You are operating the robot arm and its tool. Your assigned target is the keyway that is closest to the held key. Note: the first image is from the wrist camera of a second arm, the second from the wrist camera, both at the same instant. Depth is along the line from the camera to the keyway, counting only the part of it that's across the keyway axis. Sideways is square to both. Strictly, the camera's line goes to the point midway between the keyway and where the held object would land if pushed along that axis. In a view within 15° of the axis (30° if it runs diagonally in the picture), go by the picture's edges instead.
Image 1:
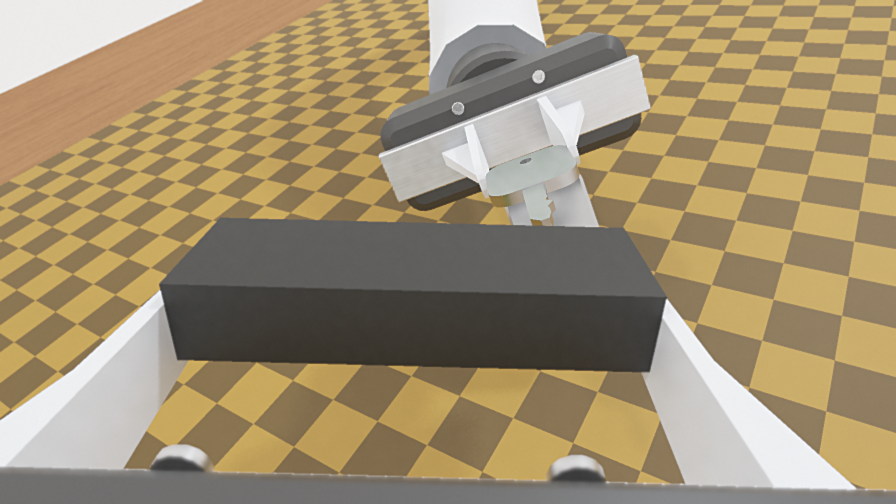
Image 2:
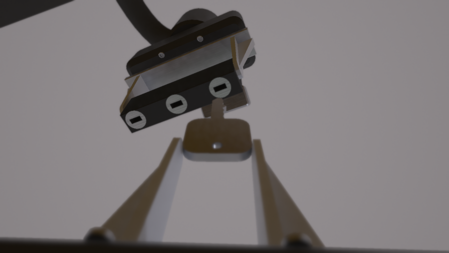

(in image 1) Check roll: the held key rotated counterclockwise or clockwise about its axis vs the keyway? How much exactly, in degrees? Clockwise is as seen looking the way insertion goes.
Clockwise, 22°

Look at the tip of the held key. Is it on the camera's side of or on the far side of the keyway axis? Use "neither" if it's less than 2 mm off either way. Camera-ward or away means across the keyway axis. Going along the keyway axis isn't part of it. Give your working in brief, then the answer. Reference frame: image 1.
Leading end at [547, 223], keyway at [558, 261]
Gap along the axis ≈ 26.6 mm
Pushed straight in, it lands at [565, 277]
Its miss has a component of 17.0 px away from the camera
Scale that way ≈ 4.27 px/mm
Offset = 17.0 / 4.27 = 4.0 mm
Answer: Far side

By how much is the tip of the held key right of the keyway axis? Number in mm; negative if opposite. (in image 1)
+0.3

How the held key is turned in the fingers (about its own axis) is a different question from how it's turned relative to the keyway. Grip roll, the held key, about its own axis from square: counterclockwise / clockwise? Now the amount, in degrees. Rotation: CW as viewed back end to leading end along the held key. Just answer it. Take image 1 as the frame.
0°
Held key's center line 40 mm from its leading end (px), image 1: [528, 170]
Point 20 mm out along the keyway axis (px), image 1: [544, 221]
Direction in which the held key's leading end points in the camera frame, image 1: [-0.02, 0.45, -0.89]
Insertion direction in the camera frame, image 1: [-0.02, 0.45, -0.89]
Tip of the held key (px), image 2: [219, 100]
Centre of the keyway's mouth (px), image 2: [220, 87]
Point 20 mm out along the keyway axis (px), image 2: [219, 101]
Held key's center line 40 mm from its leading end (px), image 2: [217, 143]
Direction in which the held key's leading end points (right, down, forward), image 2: [0.01, -0.50, 0.86]
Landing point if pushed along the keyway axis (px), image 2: [220, 81]
